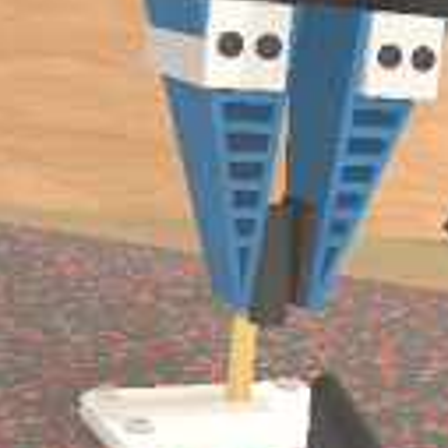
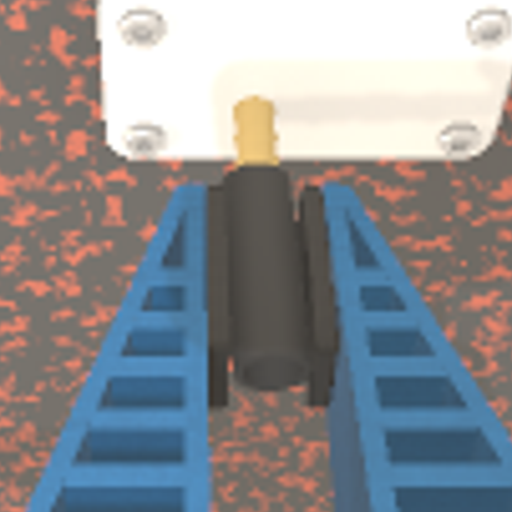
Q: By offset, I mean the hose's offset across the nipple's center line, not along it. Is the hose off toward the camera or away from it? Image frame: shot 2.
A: toward
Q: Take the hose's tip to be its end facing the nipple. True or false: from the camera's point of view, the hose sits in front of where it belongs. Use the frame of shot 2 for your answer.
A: True
